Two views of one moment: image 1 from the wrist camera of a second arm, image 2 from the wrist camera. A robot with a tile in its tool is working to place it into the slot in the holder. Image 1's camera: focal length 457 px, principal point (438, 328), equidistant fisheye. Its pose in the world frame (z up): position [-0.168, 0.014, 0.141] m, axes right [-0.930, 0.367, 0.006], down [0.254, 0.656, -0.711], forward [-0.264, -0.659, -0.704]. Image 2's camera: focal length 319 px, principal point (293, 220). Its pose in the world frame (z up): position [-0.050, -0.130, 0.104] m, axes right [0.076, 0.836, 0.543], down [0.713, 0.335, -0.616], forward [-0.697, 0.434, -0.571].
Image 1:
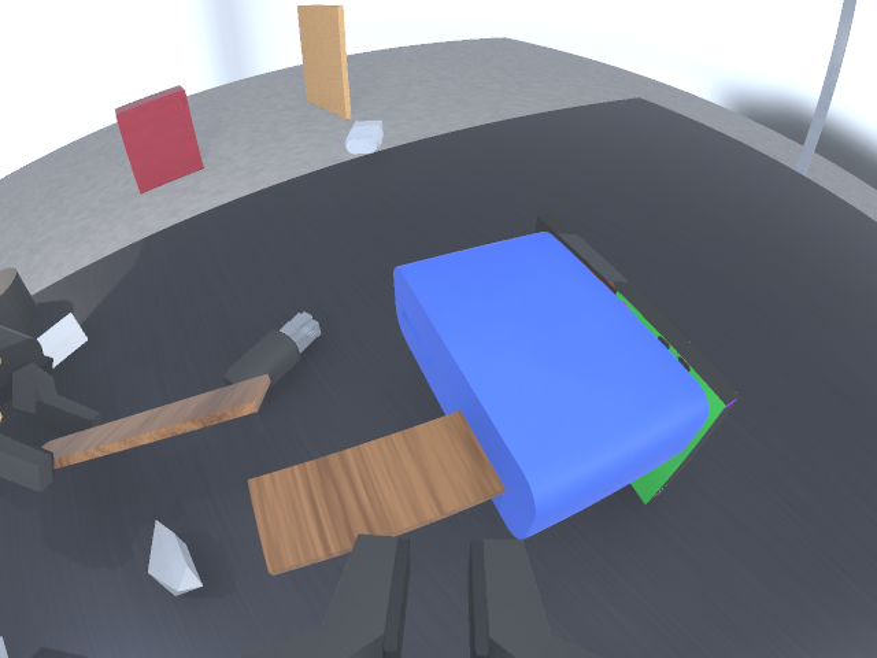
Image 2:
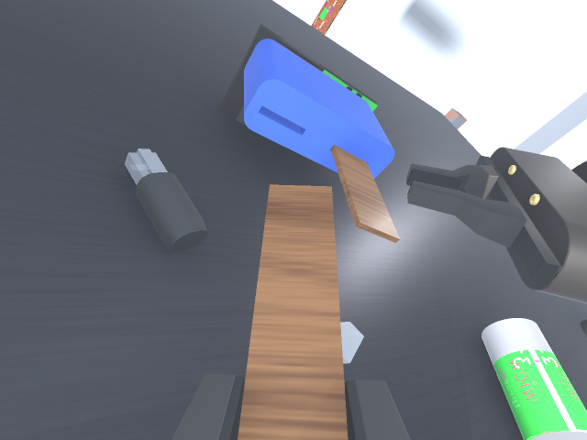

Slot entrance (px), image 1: (415, 334)
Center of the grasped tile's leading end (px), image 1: (263, 390)
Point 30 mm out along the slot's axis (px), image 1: (322, 362)
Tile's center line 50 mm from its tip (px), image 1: (126, 431)
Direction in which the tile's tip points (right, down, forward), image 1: [0.95, -0.29, 0.14]
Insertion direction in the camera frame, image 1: [0.92, -0.28, 0.29]
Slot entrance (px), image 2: (282, 121)
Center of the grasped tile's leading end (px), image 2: (300, 187)
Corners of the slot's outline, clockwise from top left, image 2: (262, 105), (306, 129), (301, 135), (258, 112)
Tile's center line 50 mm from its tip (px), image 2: (297, 300)
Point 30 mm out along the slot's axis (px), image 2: (288, 156)
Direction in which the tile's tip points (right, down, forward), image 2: [0.04, -0.75, 0.66]
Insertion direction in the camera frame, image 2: [-0.10, -0.72, 0.68]
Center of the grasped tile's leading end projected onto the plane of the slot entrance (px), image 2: (289, 125)
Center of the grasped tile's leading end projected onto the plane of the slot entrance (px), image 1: (420, 343)
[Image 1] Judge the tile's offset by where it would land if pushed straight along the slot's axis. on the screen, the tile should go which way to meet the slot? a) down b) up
b
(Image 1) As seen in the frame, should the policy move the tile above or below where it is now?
Above
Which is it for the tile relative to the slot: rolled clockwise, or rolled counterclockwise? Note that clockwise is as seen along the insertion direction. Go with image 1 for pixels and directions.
Counterclockwise
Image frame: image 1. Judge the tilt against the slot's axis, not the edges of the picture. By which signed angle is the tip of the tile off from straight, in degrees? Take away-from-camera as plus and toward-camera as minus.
-8°
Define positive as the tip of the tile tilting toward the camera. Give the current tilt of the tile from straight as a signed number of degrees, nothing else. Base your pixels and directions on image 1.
8
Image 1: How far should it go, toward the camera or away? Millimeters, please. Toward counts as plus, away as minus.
-2.5 mm
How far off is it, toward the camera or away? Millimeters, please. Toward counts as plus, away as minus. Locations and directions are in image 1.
+2.5 mm
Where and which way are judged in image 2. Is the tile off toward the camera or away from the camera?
away from the camera
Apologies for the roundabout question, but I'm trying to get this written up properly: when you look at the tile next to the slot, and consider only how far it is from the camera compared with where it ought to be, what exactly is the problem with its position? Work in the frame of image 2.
It's too far from the camera
